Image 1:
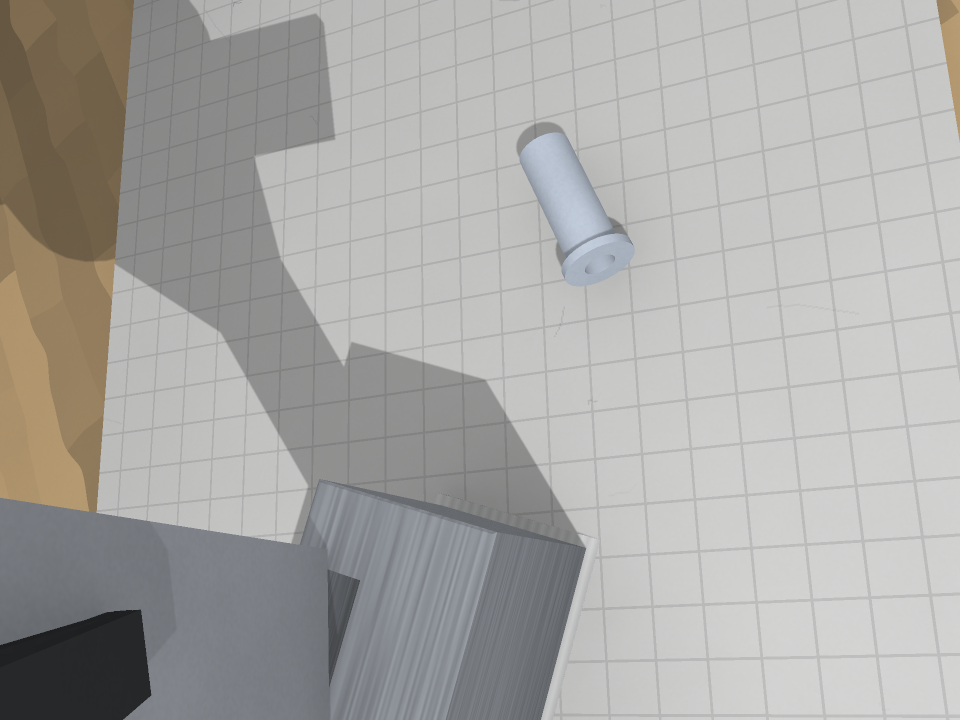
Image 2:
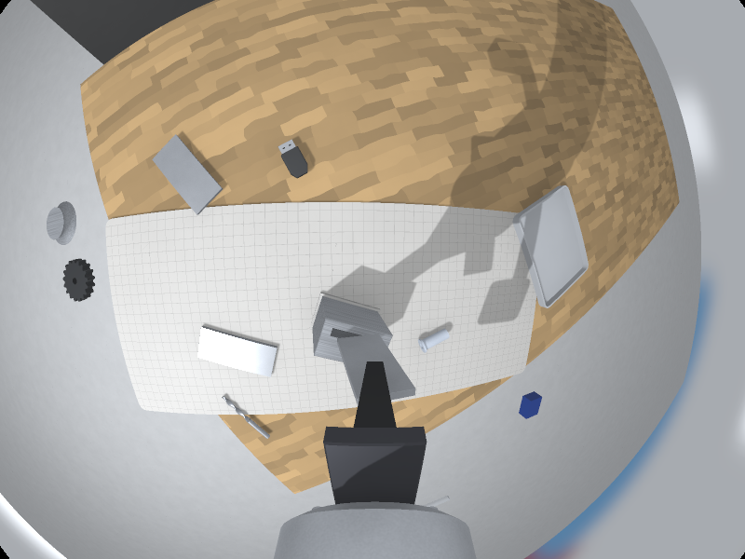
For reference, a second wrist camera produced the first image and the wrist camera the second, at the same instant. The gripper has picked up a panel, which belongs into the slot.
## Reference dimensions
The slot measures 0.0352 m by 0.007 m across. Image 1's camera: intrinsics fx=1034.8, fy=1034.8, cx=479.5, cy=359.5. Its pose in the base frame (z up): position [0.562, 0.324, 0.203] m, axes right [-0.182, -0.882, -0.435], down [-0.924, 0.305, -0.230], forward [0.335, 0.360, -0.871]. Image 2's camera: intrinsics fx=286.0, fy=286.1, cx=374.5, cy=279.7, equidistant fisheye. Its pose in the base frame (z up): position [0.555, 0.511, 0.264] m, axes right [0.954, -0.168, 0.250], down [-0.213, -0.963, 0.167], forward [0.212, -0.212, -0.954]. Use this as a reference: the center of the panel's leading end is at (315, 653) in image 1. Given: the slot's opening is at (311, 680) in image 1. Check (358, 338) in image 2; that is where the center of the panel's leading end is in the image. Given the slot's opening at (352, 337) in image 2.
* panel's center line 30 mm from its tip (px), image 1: (201, 656)
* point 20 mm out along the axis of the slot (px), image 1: (241, 690)
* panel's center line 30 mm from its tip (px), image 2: (366, 356)
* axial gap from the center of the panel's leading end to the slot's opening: 1 mm
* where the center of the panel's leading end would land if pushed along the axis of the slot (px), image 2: (358, 338)
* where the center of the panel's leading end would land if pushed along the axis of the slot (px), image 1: (318, 653)
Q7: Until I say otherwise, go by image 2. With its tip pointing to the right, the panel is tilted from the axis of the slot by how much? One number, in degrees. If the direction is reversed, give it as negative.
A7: -2
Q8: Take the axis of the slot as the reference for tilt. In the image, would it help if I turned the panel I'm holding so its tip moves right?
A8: Yes
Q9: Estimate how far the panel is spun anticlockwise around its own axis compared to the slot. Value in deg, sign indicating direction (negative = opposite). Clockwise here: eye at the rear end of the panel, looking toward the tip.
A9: +21
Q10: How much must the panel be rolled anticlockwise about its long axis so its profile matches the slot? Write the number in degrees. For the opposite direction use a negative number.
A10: -21
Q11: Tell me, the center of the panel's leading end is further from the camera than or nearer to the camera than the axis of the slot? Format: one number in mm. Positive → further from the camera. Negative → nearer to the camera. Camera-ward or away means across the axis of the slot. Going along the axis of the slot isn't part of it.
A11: +2
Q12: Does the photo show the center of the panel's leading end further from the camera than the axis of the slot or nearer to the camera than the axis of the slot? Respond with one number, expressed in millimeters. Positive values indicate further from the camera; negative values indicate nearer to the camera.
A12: +2
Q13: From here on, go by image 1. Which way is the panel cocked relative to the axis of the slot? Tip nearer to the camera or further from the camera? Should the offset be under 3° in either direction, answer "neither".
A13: neither
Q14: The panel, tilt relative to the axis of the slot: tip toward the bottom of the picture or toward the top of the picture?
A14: down
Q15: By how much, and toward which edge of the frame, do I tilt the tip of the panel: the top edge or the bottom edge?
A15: 2° toward the top edge
